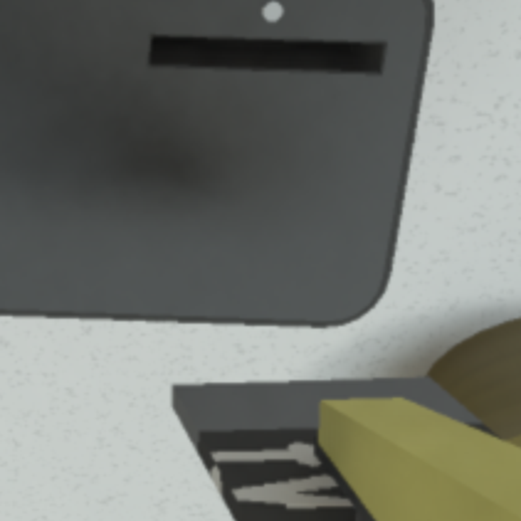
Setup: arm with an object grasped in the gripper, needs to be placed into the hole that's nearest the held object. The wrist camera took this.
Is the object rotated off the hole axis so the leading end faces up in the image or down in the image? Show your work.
Leading end at [298, 390]
10 mm back along its center line: [326, 423]
If it were straight, that would be at [324, 435]
The difference has a component of 11.8 px up in the image
At about 10.36 px/mm, that's 11.8 / 10.36 = 1.1 mm
Its tail end leans asin(1.1 / 10) = 6° that way, so its leading end points down in the image
=> down
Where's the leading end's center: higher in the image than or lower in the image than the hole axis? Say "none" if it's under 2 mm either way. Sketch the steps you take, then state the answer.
Leading end at [298, 390], hole at [266, 54]
Gap along the axis ≈ 33.3 mm
Pushed straight in, it lands at [233, 275]
Its miss has a component of 222.1 px down in the image
Scale that way ≈ 8.79 px/mm
Offset = 222.1 / 8.79 = 25.3 mm
=> lower
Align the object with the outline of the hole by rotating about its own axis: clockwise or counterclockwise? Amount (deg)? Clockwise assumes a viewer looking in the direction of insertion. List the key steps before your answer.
Across its leading end, its midline runs from [170, 394] to [427, 386]
Matched to the hole, that would run from [171, 385] to [426, 395]
So it's rolled about 4° counterclockwise
=> clockwise, 4°
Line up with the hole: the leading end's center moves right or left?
right
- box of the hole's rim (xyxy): [149, 36, 385, 72]
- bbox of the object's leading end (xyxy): [170, 376, 428, 404]
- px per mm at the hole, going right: 9.3
